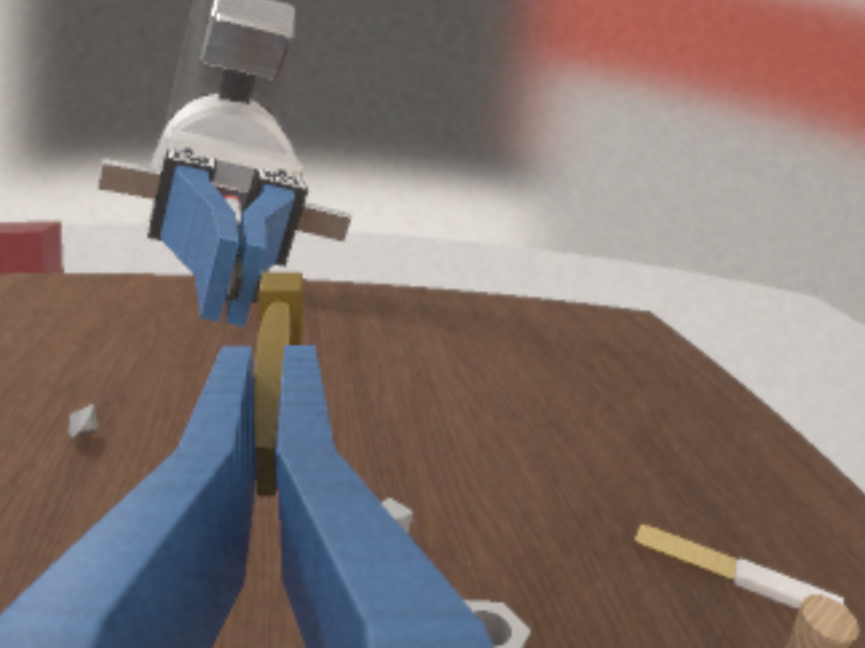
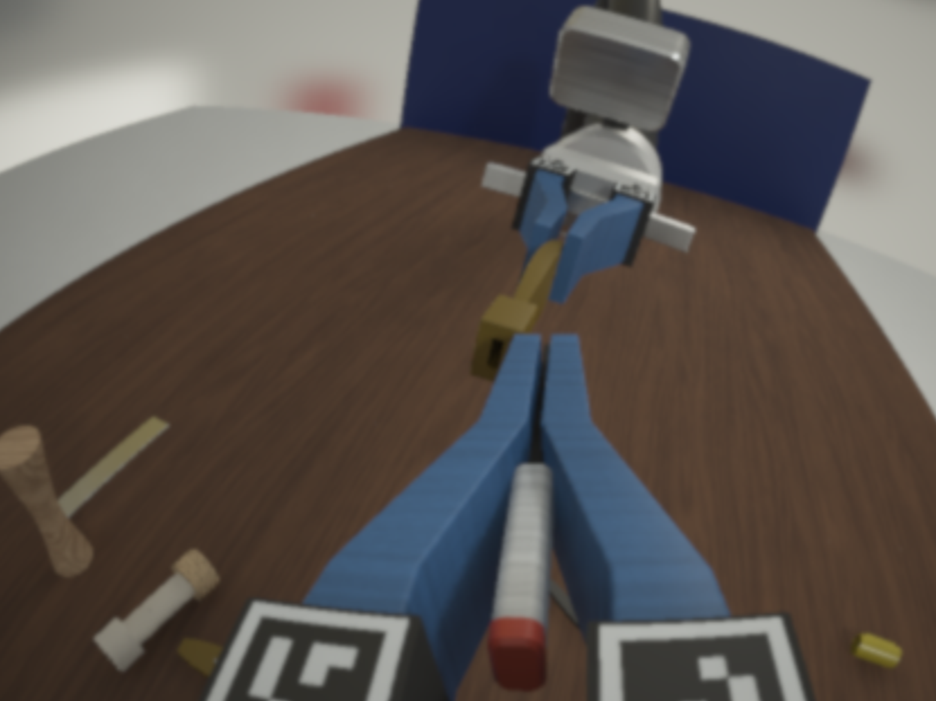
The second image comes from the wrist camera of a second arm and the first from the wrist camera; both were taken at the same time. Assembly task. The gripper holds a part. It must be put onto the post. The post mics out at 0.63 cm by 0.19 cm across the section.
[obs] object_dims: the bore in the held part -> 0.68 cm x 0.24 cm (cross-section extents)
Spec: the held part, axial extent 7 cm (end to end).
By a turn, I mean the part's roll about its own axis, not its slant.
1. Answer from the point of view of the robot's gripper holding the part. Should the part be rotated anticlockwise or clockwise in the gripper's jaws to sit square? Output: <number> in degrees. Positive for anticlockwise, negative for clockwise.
+1
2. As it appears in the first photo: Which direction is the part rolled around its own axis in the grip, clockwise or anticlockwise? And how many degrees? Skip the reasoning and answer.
1° clockwise
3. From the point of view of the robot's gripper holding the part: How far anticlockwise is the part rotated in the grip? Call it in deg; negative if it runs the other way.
-1
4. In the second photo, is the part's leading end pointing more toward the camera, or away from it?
Toward
